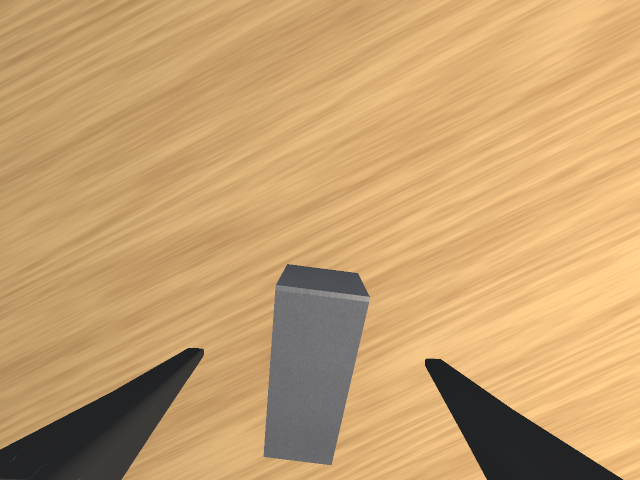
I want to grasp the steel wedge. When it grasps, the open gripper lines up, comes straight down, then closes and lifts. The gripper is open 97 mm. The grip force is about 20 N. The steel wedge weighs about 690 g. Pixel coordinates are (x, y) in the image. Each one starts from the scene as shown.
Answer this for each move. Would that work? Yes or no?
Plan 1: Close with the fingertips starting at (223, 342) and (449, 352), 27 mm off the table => Yes
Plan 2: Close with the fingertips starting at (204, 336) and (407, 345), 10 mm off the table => Yes
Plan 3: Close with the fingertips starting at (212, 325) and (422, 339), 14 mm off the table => Yes
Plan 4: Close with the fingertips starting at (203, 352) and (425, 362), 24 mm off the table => Yes
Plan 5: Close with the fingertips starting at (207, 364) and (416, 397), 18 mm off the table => Yes
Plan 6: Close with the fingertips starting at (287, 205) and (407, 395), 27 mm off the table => No
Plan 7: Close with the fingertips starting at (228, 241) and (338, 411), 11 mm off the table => No
